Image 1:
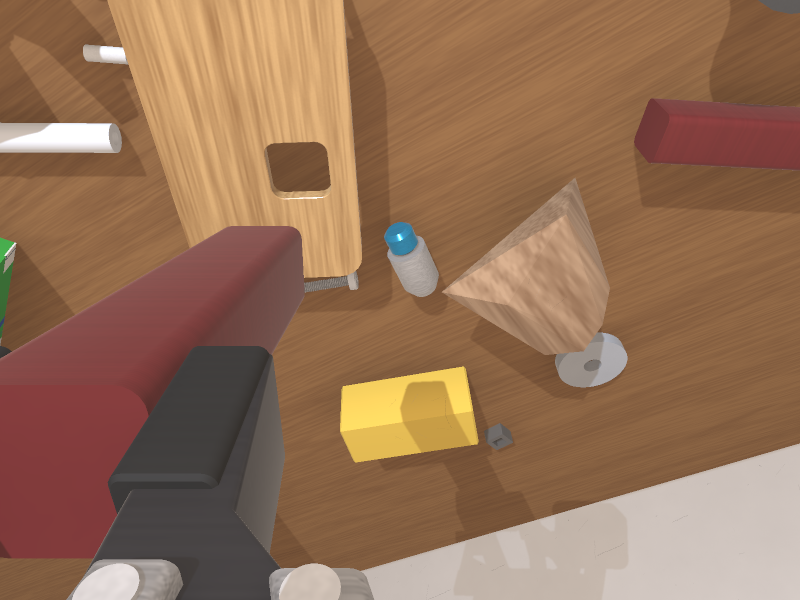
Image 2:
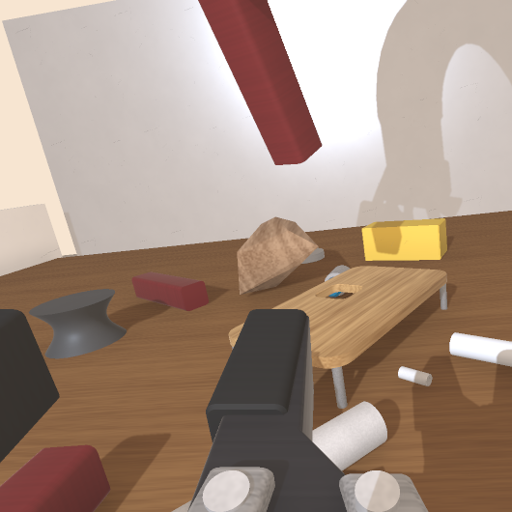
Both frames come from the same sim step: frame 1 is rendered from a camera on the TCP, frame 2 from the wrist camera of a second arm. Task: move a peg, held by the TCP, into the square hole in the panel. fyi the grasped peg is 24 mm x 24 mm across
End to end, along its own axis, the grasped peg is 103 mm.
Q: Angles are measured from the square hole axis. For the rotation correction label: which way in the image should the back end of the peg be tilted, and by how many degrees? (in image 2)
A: Right, 14°

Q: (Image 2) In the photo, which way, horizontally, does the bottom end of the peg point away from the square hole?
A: Right

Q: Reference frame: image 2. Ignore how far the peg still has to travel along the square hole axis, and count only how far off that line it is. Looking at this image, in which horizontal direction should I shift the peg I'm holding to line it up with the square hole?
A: To the right.

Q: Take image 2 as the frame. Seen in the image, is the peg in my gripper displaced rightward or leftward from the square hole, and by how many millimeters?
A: Leftward, 13 mm

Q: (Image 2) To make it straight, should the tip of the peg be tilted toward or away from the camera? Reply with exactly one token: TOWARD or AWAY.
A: TOWARD

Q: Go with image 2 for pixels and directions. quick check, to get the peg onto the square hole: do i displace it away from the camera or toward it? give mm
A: away from the camera, 15 mm

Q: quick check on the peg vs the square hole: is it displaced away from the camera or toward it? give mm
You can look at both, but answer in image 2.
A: toward the camera, 15 mm
